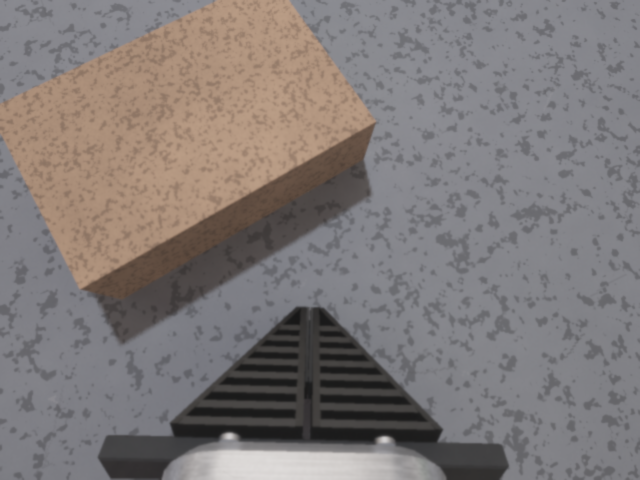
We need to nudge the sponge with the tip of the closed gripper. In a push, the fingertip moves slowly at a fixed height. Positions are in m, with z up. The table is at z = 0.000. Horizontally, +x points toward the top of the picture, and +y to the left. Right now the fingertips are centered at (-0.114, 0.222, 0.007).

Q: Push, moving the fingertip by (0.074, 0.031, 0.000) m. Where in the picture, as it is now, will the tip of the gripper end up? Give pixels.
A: (226, 113)

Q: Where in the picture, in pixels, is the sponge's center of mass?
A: (196, 136)

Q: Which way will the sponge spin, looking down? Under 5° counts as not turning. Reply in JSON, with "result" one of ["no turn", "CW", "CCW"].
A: {"result": "CCW"}
